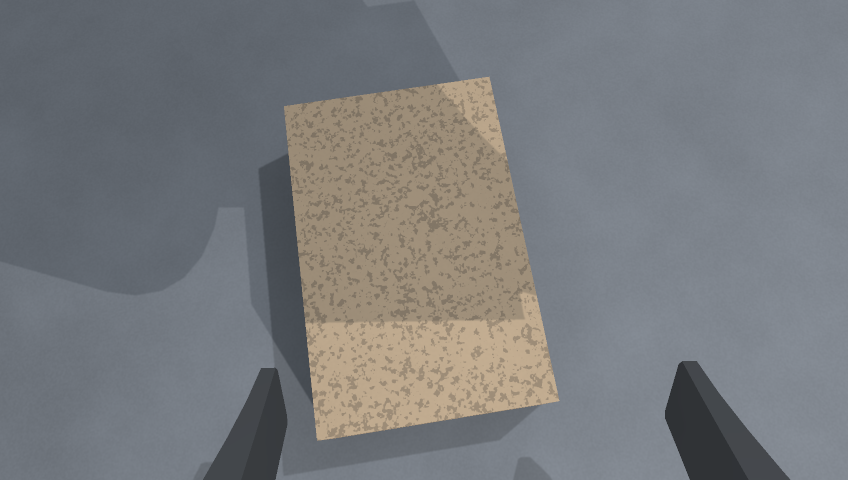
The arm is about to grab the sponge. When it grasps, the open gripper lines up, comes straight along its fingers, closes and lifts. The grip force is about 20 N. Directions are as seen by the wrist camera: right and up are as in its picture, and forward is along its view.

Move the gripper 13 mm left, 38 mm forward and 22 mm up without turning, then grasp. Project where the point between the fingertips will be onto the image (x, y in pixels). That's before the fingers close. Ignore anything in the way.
(415, 276)

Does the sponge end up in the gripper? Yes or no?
Yes

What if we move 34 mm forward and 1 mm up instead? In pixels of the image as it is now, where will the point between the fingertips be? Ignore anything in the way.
(465, 353)

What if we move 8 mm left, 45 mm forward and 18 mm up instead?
(433, 287)

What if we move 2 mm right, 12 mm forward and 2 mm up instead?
(482, 371)

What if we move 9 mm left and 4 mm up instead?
(436, 373)

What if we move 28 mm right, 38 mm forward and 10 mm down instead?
(567, 392)
